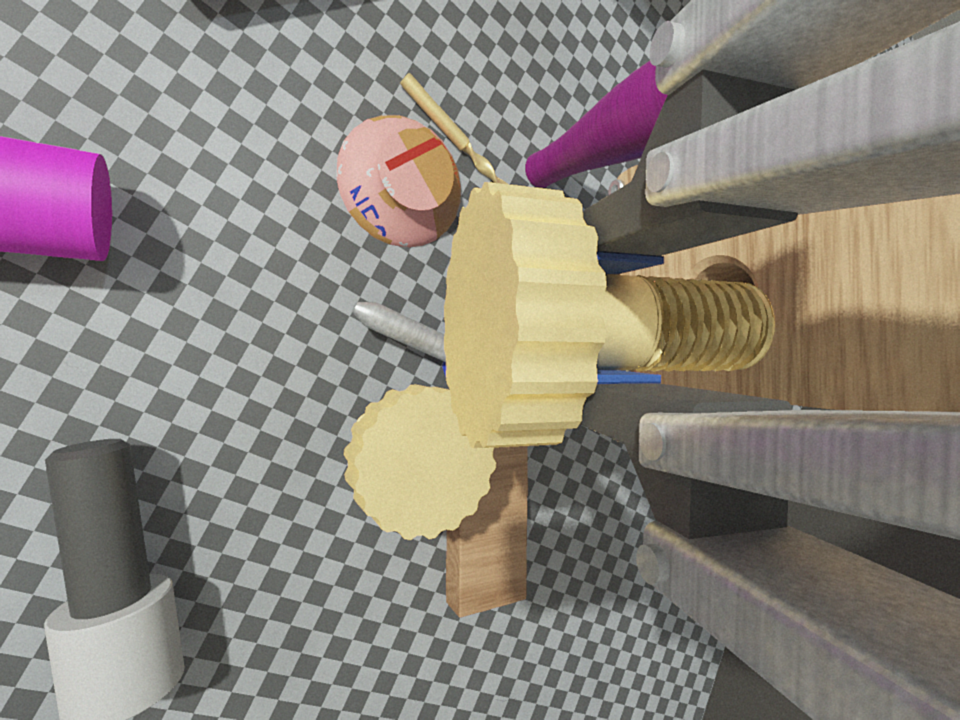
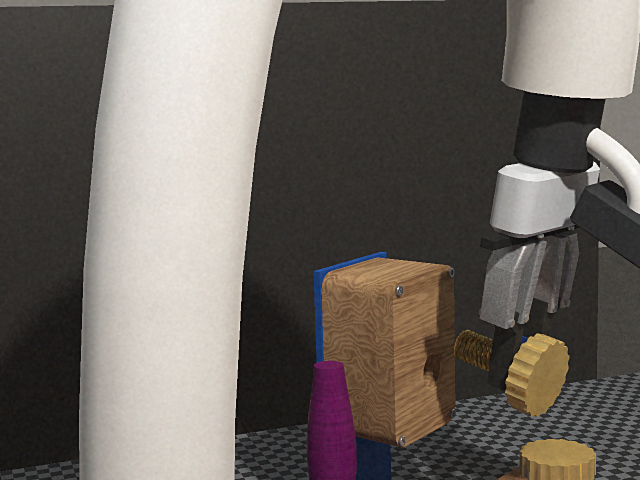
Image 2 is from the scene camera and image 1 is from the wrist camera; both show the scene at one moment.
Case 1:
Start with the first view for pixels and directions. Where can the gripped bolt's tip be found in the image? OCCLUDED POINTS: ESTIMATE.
(739, 326)
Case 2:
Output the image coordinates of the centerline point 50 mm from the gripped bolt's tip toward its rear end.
(532, 320)
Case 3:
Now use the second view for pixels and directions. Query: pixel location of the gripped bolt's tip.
(462, 343)
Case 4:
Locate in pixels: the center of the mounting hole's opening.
(433, 370)
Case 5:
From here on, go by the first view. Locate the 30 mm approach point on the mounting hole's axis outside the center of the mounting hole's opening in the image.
(634, 306)
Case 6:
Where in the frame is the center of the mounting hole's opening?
(715, 302)
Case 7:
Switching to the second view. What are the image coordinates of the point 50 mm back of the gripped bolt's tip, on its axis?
(530, 371)
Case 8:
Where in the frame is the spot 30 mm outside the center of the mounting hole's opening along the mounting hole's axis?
(475, 378)
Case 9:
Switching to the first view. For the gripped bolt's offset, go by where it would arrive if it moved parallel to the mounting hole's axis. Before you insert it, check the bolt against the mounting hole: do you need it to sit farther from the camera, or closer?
Farther
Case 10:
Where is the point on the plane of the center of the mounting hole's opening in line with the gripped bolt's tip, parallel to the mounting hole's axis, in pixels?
(786, 322)
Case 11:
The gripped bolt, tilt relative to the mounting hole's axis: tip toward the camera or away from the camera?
Toward
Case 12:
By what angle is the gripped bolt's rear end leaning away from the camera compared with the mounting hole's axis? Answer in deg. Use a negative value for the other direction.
10.9
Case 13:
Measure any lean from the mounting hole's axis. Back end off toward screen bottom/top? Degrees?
Toward screen top, 4.9°
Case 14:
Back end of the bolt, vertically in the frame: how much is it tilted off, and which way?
4.9°, up
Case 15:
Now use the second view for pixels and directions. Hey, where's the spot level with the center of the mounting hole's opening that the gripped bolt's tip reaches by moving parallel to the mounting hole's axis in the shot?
(438, 339)
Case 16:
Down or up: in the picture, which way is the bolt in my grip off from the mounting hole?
up
